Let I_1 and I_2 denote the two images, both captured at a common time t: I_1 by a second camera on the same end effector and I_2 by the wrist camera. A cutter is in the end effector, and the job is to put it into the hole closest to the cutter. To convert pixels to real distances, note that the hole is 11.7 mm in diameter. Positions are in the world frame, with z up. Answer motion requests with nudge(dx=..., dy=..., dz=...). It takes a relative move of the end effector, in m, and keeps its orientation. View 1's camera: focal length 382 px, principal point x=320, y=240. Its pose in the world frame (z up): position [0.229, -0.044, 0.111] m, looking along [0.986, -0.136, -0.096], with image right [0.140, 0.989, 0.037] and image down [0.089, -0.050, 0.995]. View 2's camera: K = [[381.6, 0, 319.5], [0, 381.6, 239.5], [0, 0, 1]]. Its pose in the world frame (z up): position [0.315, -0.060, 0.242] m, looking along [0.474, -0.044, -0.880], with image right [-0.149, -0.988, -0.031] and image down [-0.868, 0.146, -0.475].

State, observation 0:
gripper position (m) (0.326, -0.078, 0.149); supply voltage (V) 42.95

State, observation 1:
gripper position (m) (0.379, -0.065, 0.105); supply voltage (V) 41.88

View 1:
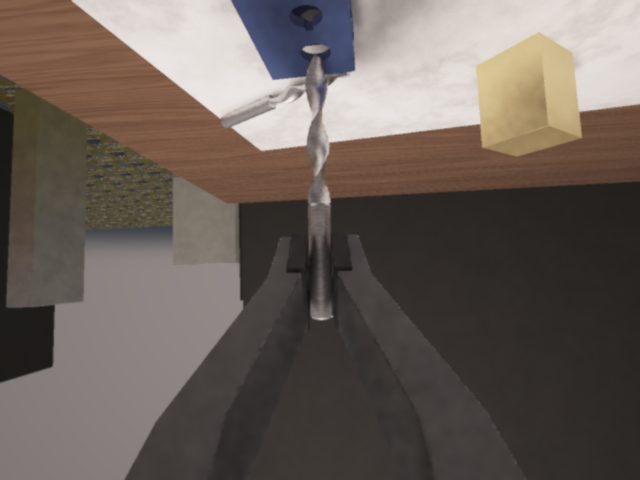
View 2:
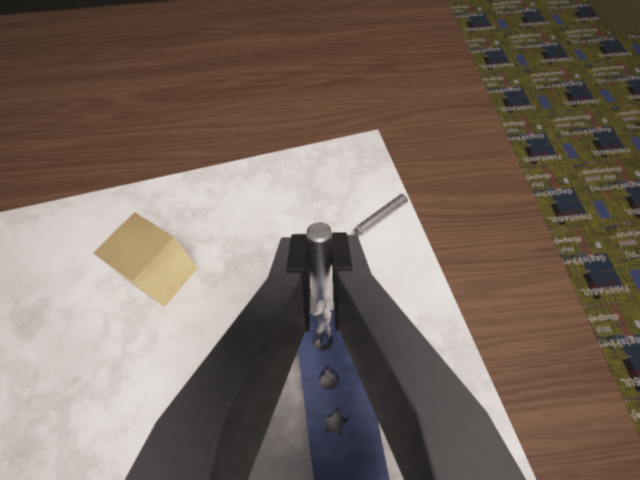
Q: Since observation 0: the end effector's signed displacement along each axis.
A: (0.053, 0.013, -0.044)
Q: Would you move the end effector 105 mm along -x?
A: nudge(dx=-0.105, dy=0.000, dz=0.000)
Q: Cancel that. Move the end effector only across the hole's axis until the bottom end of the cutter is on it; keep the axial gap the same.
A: nudge(dx=0.000, dy=0.000, dz=0.000)
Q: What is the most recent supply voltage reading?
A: 41.88 V
